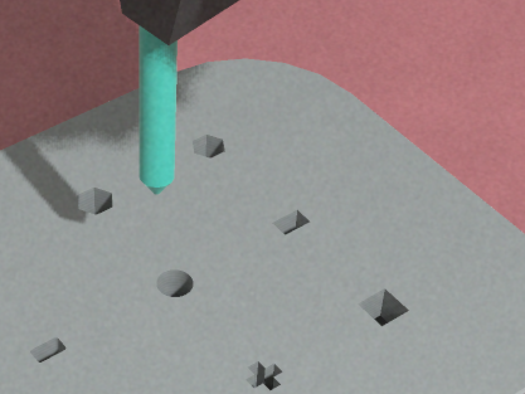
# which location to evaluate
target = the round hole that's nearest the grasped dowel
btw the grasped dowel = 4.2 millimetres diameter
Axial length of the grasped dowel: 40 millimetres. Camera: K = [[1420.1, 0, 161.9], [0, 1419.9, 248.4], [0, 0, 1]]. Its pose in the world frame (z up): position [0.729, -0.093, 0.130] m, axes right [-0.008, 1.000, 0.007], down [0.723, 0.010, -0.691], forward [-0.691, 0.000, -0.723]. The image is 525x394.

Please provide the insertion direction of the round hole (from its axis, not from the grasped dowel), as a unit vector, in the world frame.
[0.00, 0.00, -1.00]

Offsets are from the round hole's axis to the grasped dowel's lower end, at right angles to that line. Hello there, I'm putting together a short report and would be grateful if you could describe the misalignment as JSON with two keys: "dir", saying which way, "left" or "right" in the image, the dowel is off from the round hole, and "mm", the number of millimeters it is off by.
{"dir": "left", "mm": 2.4}

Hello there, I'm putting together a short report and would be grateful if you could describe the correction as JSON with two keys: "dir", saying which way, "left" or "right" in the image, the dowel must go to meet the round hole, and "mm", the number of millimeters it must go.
{"dir": "right", "mm": 2.4}

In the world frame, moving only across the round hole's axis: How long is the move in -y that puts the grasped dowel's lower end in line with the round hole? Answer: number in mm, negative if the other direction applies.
-2.4

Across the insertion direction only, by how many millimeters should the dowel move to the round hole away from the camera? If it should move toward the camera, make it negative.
+2.7 mm

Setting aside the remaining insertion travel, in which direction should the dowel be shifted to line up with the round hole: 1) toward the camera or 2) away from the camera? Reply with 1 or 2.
2

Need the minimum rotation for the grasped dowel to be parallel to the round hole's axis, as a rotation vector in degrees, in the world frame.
[0, 3, 0]

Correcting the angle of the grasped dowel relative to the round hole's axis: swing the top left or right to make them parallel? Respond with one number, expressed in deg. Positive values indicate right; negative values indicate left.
0

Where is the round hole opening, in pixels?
(174, 283)

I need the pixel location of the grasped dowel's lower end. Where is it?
(156, 191)

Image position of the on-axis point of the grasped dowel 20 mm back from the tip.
(158, 54)

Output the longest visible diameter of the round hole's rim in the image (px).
37 px

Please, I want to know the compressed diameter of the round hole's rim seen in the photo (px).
27 px

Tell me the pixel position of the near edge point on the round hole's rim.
(174, 297)

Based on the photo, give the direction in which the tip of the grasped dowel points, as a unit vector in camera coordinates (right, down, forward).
[-0.01, 0.73, 0.69]

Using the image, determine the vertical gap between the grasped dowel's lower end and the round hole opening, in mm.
19.1 mm

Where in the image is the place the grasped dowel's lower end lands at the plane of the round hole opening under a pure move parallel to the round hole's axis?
(155, 298)

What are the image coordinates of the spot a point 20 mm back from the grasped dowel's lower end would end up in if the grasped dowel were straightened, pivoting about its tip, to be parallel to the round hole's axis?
(157, 59)

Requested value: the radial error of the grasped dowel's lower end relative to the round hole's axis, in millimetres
3.6 mm
